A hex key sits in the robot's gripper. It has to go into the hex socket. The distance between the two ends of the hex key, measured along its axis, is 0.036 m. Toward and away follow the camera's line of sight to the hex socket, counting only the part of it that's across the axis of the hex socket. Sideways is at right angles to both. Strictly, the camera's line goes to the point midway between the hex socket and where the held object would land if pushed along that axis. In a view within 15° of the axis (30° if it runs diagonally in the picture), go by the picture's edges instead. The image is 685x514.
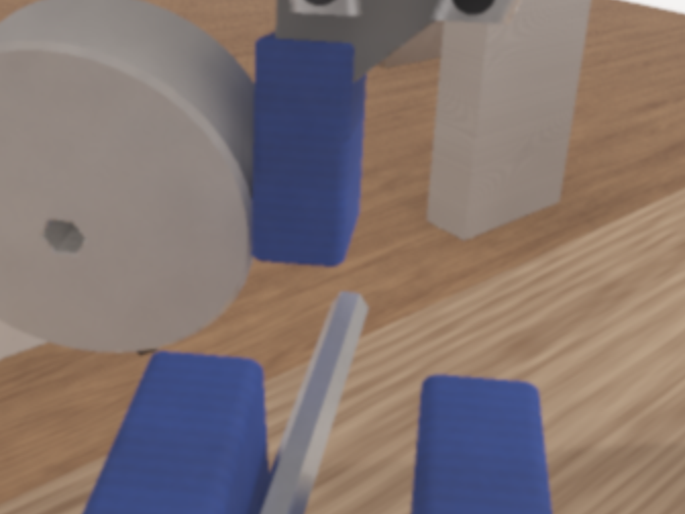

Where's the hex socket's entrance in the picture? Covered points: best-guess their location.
[62, 237]
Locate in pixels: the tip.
[350, 303]
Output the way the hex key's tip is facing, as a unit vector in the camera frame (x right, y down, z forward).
[0.19, -0.49, 0.85]
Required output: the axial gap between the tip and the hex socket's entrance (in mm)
0
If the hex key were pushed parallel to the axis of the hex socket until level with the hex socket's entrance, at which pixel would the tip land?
[351, 301]
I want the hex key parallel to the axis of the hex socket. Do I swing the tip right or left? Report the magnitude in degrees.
6 degrees left
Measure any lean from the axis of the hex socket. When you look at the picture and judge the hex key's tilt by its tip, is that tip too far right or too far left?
The tip is too far right.
